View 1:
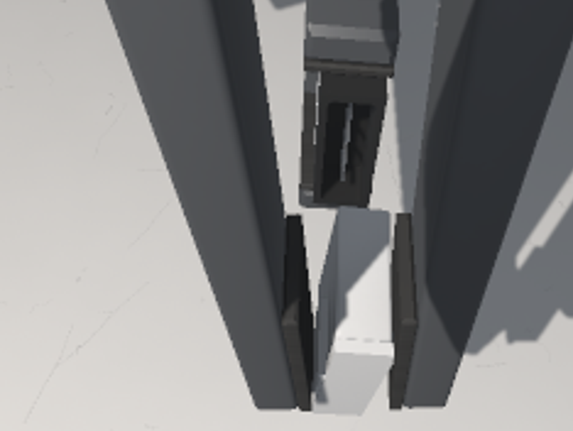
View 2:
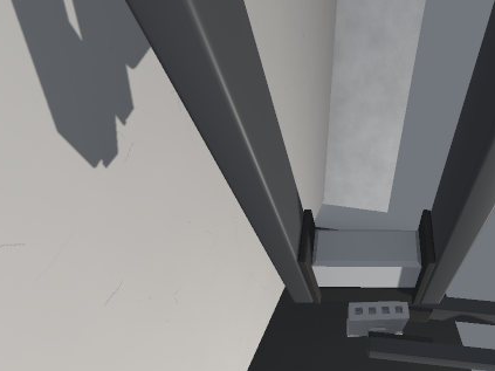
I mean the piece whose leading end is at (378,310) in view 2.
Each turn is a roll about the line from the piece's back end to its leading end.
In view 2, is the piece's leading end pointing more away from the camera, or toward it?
toward
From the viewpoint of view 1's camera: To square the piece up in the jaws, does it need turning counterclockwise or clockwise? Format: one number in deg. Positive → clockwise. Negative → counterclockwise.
-10
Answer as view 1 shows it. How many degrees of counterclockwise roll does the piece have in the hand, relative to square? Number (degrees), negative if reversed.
-10
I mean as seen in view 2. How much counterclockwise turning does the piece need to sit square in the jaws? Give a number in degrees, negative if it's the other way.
-10
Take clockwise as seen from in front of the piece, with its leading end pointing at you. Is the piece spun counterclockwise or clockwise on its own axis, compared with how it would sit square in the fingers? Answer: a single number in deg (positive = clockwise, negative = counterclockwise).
-10
